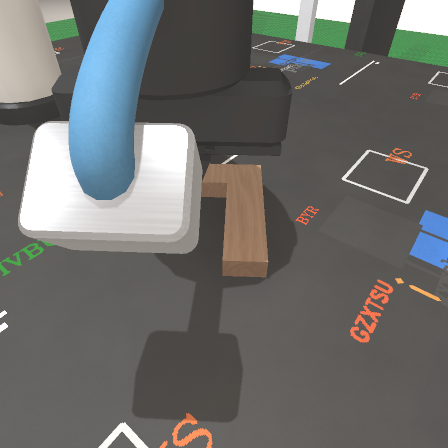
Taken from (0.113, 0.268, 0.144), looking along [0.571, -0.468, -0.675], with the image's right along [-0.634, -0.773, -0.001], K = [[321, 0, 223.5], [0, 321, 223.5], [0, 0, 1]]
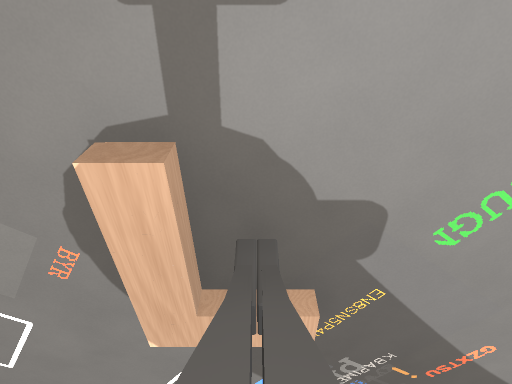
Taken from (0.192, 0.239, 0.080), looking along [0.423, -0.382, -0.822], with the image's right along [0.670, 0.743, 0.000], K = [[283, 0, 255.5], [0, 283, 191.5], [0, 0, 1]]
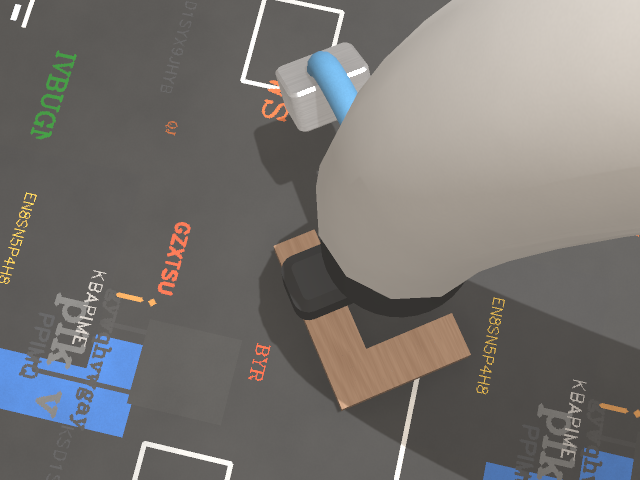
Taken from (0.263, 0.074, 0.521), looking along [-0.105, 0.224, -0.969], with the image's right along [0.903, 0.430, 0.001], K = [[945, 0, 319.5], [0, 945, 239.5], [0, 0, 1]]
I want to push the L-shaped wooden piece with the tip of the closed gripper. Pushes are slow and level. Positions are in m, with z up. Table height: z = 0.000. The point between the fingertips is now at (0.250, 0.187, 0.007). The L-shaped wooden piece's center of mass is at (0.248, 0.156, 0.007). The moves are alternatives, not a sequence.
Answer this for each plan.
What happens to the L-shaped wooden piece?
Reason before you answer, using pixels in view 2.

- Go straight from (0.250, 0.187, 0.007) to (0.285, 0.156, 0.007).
Center of mass: (197, 285)
Path: (256, 254) to (256, 324)
Looking along the push, its line passes 0.024 m left of the center of mass.
Pushing on the left turns it clockwise.
Answer: It slides, and turns clockwise by about 20° (seen from above).

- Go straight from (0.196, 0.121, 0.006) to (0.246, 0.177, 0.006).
Center of mass: (197, 285)
Path: (33, 260) to (229, 259)
Looking along the push, its line passes 0.015 m left of the center of mass.
Pushing on the left turns it clockwise.
Answer: It slides, and turns clockwise by about 25° (seen from above).

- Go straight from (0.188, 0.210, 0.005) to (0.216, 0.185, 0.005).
Center of mass: (197, 285)
Path: (160, 76) to (183, 198)
The line of the push goes through the center of mass.
That leaves almost no lever to turn it.
Answer: It slides along with almost no turn.

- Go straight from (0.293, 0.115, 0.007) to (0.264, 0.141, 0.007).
Center of mass: (197, 285)
Path: (211, 359) to (203, 318)
The line of the push goes through the center of mass.
That leaves almost no lever to turn it.
Answer: It slides along with almost no turn.

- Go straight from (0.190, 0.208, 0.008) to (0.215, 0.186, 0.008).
Center of mass: (197, 285)
Path: (160, 91) to (181, 198)
The line of the push goes through the center of mass.
That leaves almost no lever to turn it.
Answer: It slides along with almost no turn.
